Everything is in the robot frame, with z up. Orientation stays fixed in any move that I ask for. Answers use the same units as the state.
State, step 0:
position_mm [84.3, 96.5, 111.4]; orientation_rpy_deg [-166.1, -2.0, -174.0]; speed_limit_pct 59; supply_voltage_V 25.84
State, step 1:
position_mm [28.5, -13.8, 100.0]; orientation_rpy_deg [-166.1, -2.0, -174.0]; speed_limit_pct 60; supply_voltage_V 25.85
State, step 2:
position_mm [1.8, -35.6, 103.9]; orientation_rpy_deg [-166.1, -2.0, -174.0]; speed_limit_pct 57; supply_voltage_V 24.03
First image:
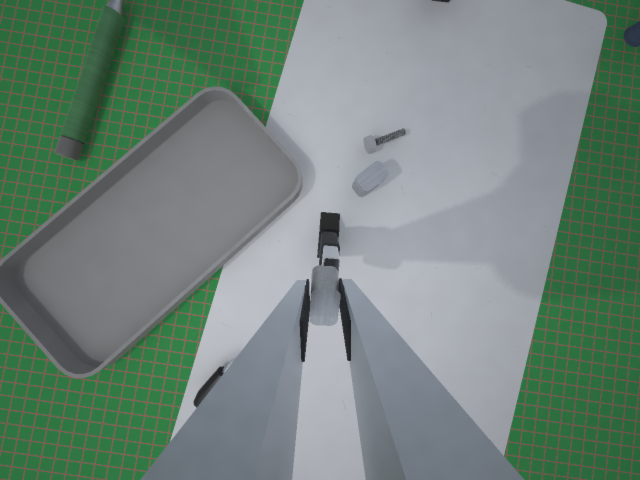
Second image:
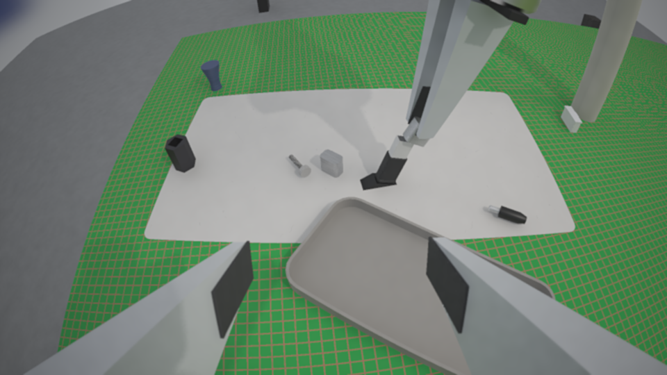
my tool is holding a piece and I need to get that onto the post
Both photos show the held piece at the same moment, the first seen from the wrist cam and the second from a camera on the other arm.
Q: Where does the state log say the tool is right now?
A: [1.8, -35.6, 103.9]

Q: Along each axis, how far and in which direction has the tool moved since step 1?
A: [-26.7, -21.8, 3.9]

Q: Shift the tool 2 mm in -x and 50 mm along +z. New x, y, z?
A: [-0.2, -35.6, 153.9]
